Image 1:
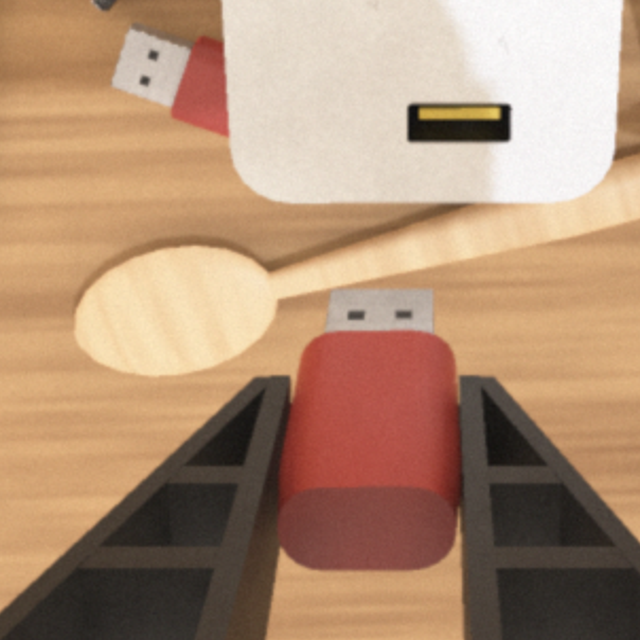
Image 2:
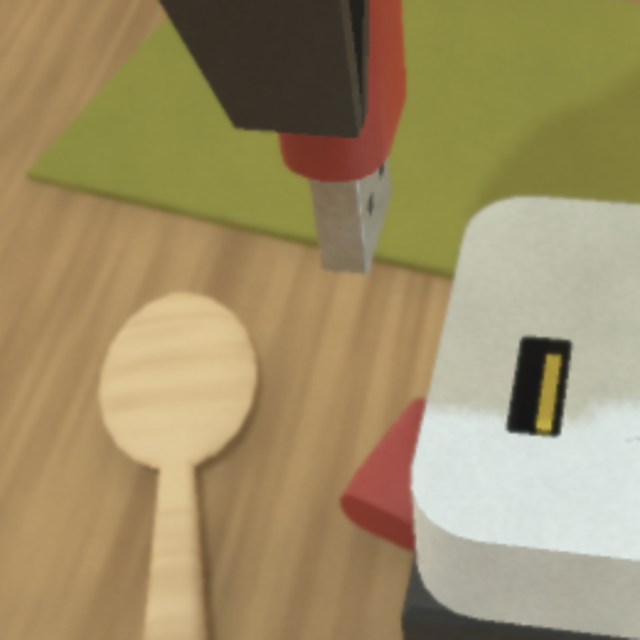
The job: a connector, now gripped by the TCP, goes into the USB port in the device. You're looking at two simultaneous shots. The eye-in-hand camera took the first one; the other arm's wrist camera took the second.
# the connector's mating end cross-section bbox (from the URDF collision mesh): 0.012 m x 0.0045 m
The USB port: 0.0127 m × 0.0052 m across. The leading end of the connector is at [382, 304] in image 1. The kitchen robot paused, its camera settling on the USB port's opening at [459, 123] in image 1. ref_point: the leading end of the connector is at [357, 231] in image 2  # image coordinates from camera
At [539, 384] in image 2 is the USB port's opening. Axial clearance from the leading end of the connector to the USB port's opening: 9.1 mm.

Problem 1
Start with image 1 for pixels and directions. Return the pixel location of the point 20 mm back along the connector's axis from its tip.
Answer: [374, 414]
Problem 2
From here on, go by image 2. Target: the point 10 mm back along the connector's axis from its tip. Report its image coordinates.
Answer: [348, 145]
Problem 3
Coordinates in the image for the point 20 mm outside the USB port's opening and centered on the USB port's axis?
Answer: [550, 222]
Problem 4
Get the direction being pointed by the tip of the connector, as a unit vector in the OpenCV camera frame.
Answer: [0.04, 0.59, 0.80]
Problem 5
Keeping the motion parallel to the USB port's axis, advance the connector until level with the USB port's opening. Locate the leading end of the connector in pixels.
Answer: [365, 300]
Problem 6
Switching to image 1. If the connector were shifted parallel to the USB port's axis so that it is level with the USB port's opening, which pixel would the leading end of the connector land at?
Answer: [384, 265]
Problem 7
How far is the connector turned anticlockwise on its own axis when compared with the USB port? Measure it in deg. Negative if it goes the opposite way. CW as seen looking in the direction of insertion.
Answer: 0
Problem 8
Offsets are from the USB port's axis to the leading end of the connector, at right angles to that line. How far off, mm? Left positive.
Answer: 9 mm
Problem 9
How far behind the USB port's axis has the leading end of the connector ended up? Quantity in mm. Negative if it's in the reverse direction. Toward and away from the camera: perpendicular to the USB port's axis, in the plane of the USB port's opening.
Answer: 19
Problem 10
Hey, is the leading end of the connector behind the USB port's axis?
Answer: yes
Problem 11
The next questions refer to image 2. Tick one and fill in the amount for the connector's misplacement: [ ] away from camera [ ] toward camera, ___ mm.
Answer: Away from camera, 12 mm
